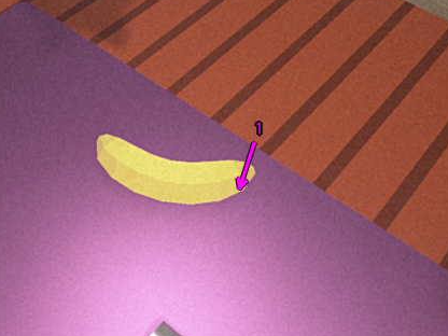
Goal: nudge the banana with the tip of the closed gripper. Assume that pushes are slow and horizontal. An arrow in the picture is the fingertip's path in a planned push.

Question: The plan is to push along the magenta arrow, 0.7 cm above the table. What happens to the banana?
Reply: It slides, and turns clockwise by about 20° (seen from above).
